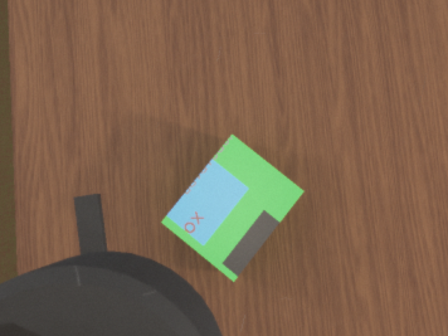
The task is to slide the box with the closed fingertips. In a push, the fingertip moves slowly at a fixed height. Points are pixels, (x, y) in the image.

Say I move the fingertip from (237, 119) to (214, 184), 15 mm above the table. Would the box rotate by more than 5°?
Yes.
